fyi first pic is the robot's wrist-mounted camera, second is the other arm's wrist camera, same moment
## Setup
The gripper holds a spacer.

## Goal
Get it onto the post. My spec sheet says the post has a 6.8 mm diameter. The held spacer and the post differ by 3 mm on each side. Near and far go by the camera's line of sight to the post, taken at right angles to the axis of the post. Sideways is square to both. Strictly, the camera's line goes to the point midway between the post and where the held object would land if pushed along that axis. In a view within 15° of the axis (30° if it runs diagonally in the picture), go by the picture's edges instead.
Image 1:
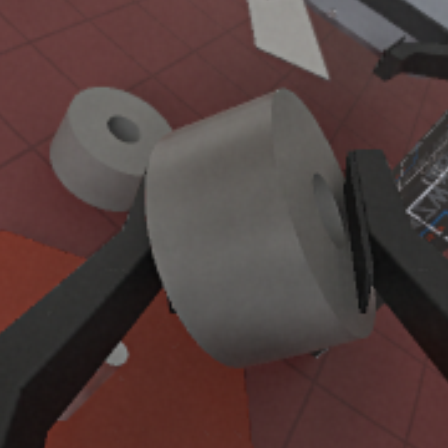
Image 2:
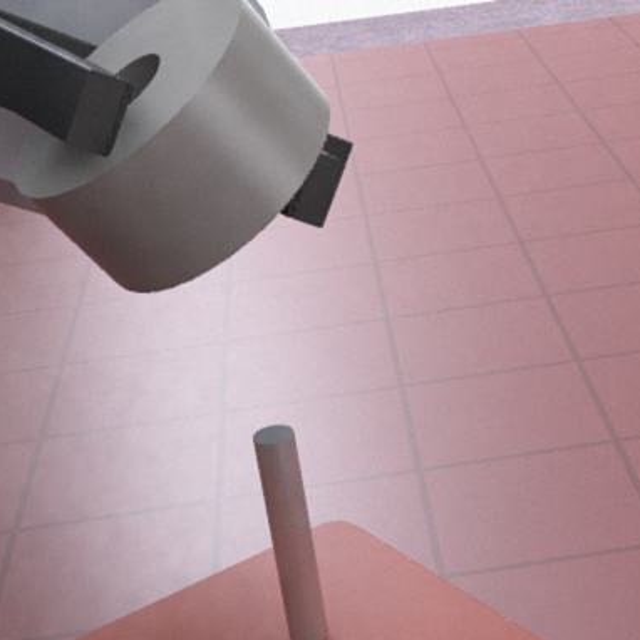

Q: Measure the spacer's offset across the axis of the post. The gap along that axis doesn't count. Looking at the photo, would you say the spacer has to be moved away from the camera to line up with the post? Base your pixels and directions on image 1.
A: No
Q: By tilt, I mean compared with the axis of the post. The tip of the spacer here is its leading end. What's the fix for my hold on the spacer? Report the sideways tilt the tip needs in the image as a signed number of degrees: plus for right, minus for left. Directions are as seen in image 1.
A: 29°
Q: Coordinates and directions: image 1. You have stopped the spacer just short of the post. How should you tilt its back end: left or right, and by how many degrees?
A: Left, 29°
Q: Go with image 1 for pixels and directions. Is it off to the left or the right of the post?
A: right
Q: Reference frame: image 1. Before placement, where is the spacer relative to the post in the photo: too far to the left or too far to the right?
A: It's too far to the right.
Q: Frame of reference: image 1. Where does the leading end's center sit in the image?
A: (215, 247)
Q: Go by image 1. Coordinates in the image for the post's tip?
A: (112, 351)
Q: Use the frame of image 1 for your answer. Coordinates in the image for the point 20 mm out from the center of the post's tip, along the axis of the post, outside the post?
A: (150, 308)
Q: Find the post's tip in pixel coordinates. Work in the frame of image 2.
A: (273, 434)
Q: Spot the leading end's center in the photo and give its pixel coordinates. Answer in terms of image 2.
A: (218, 186)
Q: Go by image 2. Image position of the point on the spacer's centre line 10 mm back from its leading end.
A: (174, 138)
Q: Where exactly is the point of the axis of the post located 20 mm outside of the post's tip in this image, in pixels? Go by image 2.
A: (253, 321)
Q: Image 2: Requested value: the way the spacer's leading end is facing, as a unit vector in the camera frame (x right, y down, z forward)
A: [0.55, 0.59, 0.60]
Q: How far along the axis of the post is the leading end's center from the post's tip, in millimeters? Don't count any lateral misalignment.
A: 42.4 mm
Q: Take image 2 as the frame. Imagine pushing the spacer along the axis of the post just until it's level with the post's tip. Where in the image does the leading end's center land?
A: (264, 438)
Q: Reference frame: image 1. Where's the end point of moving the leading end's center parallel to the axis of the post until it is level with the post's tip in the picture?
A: (120, 352)
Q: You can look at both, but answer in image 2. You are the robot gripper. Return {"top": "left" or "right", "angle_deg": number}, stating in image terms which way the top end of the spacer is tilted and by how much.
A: {"top": "left", "angle_deg": 30}
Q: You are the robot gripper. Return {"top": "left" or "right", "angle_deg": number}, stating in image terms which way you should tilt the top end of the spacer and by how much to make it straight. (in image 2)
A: {"top": "right", "angle_deg": 30}
